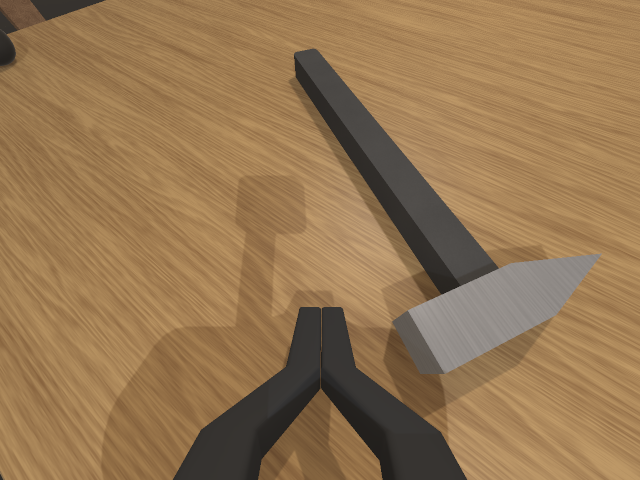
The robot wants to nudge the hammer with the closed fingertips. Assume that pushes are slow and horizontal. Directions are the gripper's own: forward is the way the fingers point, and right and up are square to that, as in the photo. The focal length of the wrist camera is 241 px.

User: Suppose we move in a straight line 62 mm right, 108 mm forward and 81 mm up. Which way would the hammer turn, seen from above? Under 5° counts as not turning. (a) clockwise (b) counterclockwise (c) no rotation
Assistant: a

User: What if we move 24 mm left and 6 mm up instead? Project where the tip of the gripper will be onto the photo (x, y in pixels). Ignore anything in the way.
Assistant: [265, 307]

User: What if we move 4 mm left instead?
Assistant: [311, 318]

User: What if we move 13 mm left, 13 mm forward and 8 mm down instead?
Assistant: [294, 311]
